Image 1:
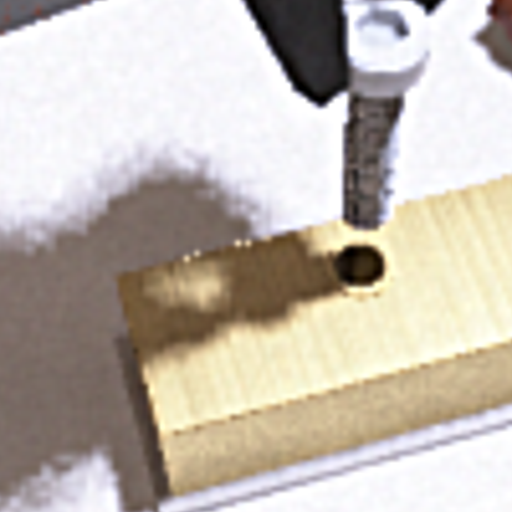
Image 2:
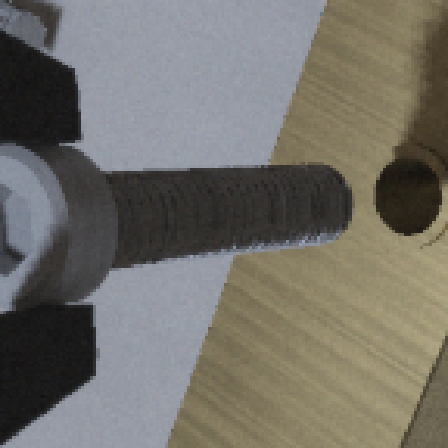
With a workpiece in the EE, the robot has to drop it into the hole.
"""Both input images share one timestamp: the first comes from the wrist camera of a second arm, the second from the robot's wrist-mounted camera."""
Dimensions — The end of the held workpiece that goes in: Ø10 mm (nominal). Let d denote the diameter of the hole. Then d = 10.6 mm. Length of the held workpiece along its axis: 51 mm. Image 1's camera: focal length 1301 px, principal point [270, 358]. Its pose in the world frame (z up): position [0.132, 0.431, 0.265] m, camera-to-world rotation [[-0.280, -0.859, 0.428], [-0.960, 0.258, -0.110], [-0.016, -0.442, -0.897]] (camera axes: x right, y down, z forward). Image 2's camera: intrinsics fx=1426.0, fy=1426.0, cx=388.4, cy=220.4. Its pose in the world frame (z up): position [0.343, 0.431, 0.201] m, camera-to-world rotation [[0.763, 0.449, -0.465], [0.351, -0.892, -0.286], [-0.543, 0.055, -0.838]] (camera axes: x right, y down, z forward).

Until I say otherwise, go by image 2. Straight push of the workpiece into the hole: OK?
Yes. It's lined up and straight, so guide it straight in.
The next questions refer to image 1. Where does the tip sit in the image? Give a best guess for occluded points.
[365, 210]
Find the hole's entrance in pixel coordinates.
[360, 264]
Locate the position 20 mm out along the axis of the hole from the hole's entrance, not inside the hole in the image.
[365, 210]
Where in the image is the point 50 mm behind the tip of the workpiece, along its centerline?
[381, 31]
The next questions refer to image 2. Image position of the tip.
[322, 203]
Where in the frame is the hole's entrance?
[407, 196]
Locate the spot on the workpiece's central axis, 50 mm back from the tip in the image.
[9, 228]
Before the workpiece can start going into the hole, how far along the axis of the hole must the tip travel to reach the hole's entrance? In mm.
20 mm
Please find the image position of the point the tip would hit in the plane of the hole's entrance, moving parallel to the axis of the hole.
[408, 197]
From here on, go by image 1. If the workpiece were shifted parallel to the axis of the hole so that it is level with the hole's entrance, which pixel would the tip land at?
[360, 264]
